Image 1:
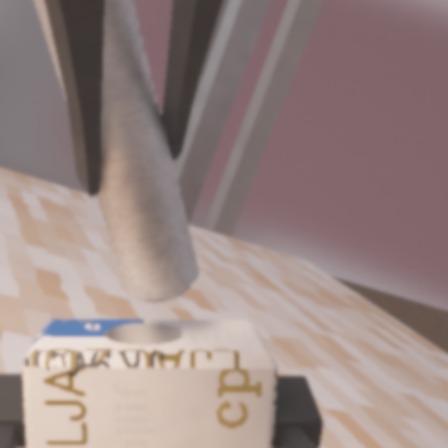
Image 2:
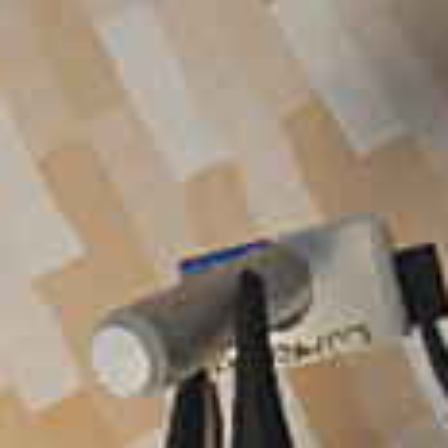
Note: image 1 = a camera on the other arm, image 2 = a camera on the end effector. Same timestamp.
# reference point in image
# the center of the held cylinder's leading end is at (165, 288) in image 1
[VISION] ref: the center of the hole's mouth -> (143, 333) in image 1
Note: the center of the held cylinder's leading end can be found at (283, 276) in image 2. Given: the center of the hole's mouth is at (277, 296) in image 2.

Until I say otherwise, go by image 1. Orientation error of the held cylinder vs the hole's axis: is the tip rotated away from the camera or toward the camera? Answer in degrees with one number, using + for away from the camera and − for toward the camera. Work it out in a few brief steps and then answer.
If it were straight, the held cylinder would be seen about 78° from end-on
It's seen about 63° from end-on
Its back end leans 78 - 63 = 15° toward the camera, so its tip points away from the camera
Answer: 15
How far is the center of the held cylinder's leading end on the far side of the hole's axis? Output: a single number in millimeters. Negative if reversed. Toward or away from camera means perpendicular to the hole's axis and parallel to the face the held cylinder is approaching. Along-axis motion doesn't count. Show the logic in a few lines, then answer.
Image 1: tip at (165, 288), hole at (143, 333)
Image 2: tip at (283, 276), hole at (277, 296)
Let g be the gap along the axis, d the offset away from image 1's camera, and s the offset to the right in image 1
s ≈ 4.1 mm
In image 1 it looks 8.7 mm out along the axis: 0.96 g + 0.28 d = 8.7
In image 2 it looks -4.2 mm across the axis (down is positive): -0.9 d - 0.43 s = -4.2
Solving: g = 8.3 mm, d = 2.7 mm
Answer: 2.7
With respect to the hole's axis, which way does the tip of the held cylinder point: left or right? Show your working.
Tip at (165, 288)
30 mm back along its center line: (121, 135)
If it were straight, that would be at (167, 123)
The difference has a component of 45.0 px left
At about 5.76 px/mm, that's 45.0 / 5.76 = 7.8 mm
Its back end leans asin(7.8 / 30) = 15° that way, so its tip points right
Answer: right
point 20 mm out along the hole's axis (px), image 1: (144, 228)
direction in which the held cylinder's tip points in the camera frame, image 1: [0.24, 0.81, 0.53]
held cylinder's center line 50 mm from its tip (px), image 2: (142, 349)
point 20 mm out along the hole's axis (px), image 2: (249, 290)
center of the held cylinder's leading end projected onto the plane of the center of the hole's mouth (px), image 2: (293, 279)
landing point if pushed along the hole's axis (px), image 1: (164, 330)
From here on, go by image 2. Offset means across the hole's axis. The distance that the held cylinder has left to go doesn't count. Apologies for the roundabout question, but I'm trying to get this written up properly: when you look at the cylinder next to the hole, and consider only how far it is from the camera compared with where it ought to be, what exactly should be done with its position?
Move it farther from the camera
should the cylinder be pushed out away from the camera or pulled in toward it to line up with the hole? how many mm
pushed out away from the camera, 2.4 mm
